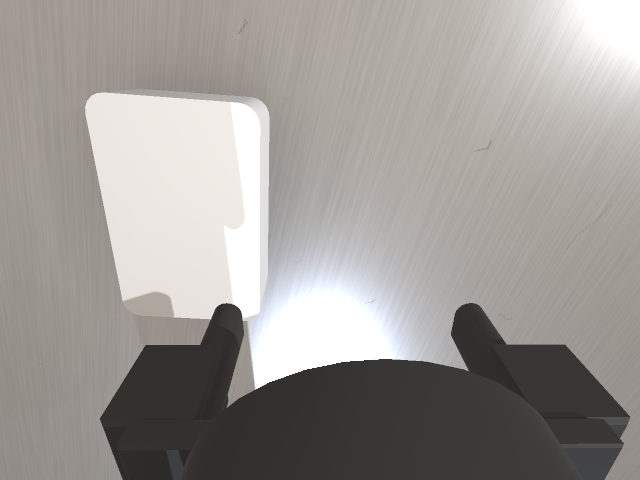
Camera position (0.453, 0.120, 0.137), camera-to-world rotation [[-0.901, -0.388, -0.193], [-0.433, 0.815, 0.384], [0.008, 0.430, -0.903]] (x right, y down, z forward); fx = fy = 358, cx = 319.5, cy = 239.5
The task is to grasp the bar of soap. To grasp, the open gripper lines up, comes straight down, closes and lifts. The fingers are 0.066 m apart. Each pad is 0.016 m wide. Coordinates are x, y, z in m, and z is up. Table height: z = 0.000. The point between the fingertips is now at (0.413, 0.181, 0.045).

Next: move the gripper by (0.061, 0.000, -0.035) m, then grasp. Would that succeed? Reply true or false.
true

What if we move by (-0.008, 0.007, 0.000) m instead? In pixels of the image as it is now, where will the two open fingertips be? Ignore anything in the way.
(258, 344) and (457, 344)

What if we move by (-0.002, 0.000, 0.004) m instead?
(248, 330) and (460, 330)
